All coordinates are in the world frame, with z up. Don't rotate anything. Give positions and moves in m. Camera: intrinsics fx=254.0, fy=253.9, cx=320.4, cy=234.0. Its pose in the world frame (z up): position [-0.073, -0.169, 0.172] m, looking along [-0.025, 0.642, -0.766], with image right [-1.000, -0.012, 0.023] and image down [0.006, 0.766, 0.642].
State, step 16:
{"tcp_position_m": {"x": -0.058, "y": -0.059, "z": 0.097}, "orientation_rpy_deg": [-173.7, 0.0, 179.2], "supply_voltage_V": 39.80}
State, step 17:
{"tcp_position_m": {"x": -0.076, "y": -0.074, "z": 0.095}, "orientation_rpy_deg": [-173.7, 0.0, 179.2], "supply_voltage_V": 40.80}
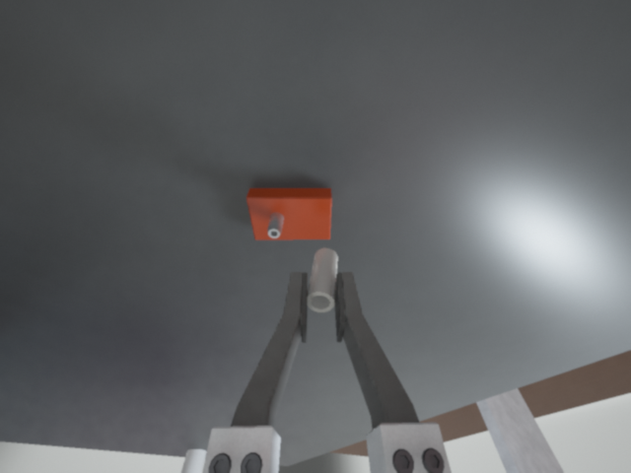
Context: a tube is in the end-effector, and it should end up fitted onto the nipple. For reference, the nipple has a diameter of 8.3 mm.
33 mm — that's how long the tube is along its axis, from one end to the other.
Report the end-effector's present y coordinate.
-0.074
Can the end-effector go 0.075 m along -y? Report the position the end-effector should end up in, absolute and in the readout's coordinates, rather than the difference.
{"x": -0.076, "y": -0.149, "z": 0.095}
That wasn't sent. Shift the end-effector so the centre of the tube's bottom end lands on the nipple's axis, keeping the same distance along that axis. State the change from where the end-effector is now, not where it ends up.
{"x": 0.029, "y": -0.009, "z": 0.000}
